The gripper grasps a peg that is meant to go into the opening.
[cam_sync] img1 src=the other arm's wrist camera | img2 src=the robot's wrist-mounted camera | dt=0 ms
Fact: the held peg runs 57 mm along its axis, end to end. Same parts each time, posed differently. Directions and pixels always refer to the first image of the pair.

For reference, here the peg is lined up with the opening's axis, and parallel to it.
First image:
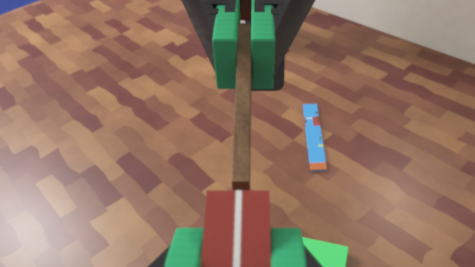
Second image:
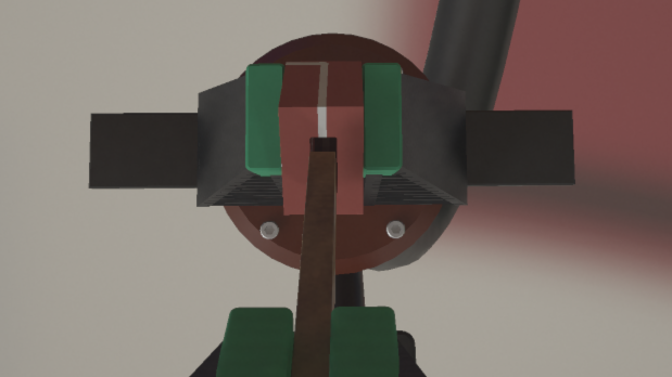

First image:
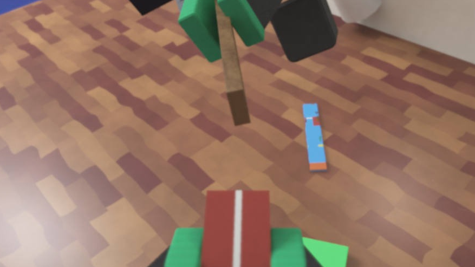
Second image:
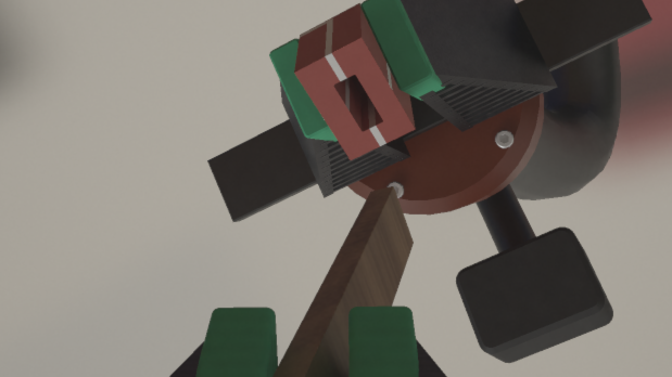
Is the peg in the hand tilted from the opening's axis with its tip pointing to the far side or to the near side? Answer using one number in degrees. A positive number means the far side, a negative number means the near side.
-15

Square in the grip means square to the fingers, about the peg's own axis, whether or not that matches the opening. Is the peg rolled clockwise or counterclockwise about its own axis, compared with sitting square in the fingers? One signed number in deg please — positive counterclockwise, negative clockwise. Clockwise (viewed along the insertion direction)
19

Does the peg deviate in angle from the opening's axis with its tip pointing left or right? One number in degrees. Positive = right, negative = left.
7

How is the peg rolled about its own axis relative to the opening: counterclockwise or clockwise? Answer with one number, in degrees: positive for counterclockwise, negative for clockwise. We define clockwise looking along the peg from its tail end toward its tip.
-8

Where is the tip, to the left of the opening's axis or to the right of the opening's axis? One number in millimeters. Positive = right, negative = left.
-1.2

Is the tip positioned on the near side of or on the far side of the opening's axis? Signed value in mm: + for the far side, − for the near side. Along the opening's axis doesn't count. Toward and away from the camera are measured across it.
-11.8
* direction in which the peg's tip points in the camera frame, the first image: [0.13, 0.65, -0.75]

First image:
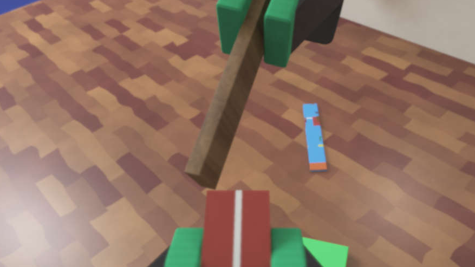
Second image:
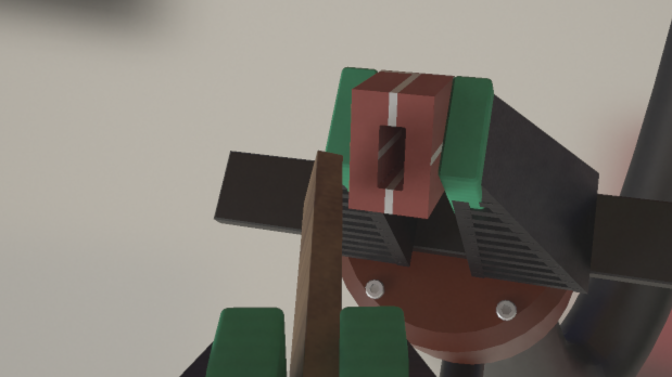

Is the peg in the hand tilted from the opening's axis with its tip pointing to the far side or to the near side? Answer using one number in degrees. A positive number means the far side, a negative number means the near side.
15

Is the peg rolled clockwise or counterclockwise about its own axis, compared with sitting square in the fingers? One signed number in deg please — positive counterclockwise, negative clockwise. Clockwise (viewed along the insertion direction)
-14

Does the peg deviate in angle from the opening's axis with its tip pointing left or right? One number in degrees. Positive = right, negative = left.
-16

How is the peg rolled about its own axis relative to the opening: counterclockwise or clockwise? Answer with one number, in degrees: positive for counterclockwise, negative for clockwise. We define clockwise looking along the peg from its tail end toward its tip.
-14

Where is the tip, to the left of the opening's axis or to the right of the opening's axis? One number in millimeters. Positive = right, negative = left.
-10.2

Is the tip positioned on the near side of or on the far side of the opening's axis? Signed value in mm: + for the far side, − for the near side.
-2.2
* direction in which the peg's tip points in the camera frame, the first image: [-0.30, 0.89, -0.35]

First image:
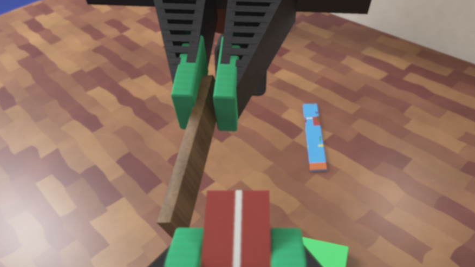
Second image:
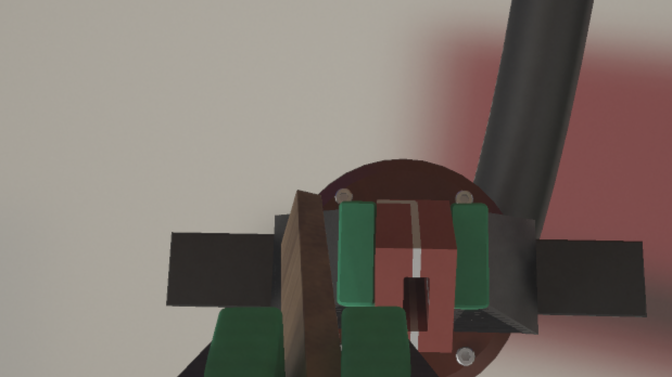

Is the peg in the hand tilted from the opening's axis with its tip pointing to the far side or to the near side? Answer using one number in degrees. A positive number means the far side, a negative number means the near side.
-2

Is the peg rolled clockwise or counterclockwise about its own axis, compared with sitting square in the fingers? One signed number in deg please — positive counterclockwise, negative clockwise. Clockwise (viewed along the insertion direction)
-16

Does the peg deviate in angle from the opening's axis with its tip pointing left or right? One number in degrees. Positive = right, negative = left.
-8

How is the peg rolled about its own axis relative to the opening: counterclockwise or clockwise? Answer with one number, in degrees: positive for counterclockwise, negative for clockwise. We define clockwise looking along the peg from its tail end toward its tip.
-16

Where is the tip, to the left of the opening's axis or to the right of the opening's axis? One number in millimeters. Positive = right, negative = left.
-17.2

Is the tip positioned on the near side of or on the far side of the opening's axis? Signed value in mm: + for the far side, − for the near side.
19.0
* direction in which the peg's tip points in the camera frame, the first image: [-0.13, 0.78, -0.61]
